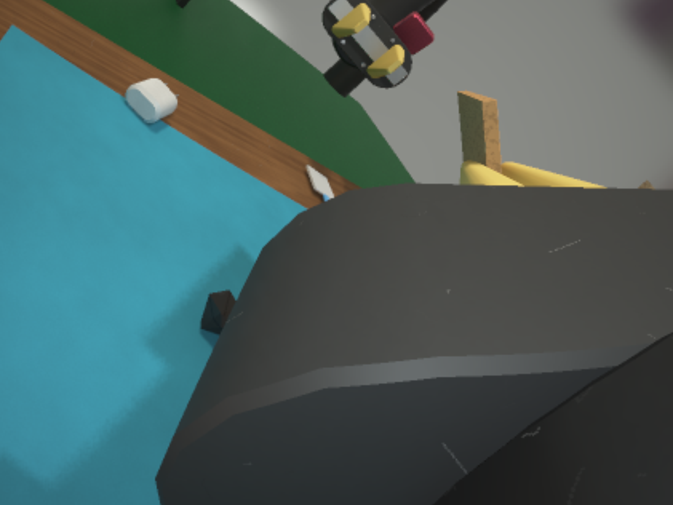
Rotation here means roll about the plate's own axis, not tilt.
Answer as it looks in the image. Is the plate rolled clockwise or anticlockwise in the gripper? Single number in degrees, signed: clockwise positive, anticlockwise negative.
-8
